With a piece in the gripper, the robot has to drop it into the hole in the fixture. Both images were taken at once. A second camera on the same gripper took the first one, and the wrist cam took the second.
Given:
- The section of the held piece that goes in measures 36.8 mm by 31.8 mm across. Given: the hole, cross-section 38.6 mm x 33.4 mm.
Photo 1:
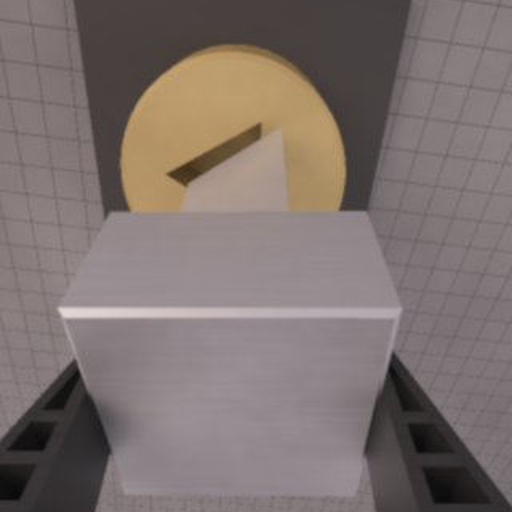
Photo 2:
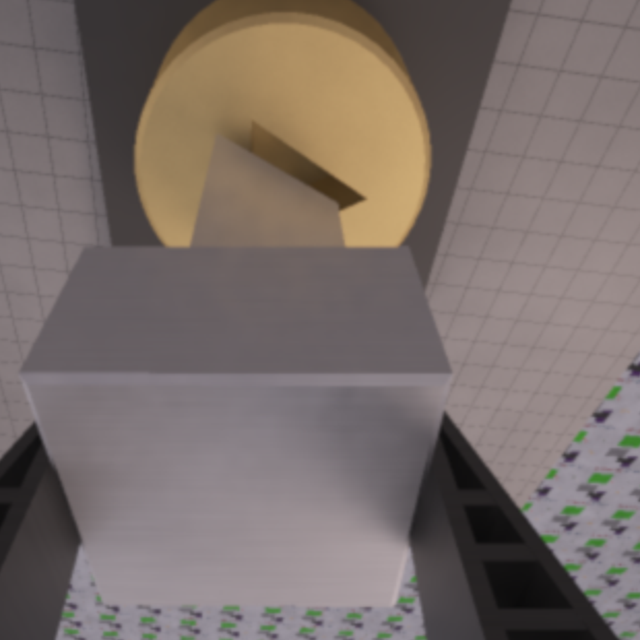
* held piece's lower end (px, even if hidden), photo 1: (249, 181)
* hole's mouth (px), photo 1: (227, 178)
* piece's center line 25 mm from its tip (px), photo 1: (247, 213)
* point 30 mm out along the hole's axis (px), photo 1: (221, 208)
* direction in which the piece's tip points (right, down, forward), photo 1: [0.01, -0.67, 0.74]
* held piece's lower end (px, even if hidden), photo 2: (260, 202)
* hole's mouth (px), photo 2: (289, 194)
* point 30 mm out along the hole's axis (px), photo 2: (289, 252)
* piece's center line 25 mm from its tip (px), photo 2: (257, 244)
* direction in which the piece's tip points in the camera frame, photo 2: [0.01, -0.67, 0.74]
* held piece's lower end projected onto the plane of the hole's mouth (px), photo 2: (260, 194)
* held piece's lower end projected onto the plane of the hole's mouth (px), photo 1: (249, 178)

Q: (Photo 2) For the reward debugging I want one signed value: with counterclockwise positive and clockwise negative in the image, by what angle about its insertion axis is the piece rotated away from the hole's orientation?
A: 3.8°

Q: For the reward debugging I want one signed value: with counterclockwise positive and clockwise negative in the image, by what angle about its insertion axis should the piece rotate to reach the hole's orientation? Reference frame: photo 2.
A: -3.8°

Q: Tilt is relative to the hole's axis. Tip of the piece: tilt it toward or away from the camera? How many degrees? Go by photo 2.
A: Toward, 4.8°
